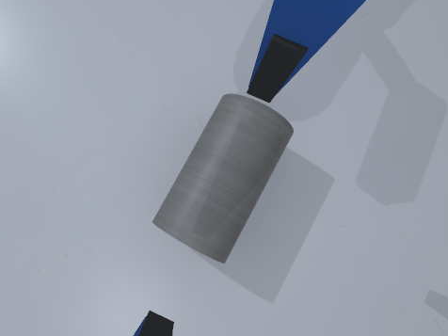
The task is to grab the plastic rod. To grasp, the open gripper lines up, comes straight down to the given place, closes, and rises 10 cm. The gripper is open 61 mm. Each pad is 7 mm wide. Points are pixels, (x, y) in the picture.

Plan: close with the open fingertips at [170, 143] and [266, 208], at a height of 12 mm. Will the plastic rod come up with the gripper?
Yes
